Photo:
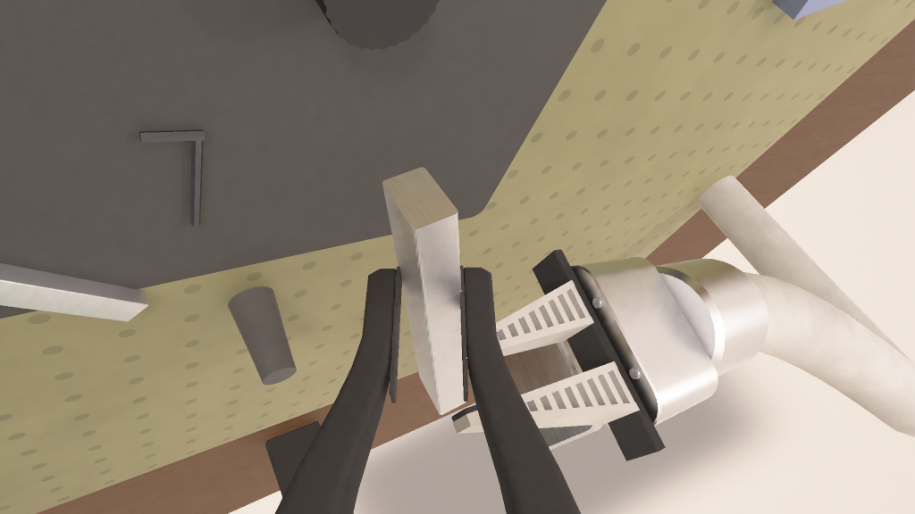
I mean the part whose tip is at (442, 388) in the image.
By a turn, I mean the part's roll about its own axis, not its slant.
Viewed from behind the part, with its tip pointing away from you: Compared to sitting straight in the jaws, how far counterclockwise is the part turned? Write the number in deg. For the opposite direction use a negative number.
26.5
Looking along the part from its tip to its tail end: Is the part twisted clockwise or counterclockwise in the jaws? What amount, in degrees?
clockwise, 26.5°
